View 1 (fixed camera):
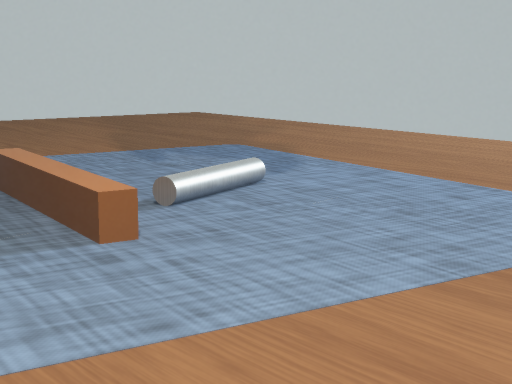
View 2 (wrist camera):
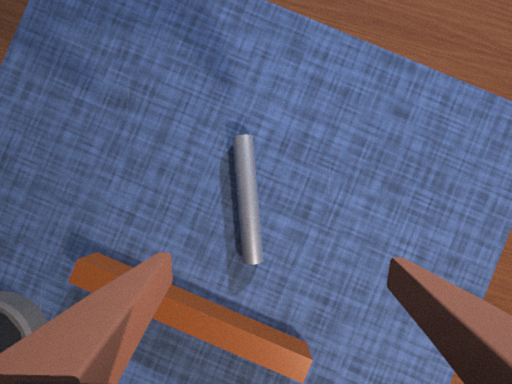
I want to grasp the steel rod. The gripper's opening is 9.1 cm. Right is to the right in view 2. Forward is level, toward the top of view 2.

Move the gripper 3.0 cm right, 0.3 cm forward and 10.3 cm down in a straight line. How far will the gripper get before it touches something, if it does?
All the way
